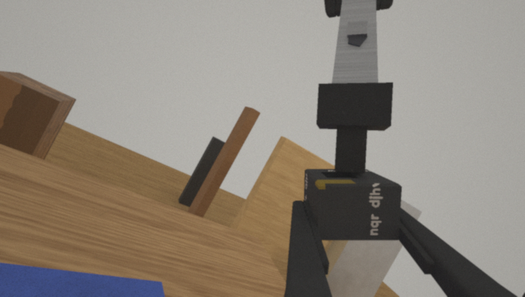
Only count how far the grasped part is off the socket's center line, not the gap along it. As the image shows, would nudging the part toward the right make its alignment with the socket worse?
Yes
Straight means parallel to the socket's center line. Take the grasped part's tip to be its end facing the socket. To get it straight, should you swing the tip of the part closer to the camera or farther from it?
farther
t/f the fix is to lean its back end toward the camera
true
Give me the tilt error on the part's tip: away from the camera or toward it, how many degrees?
Toward the camera, 8.3°
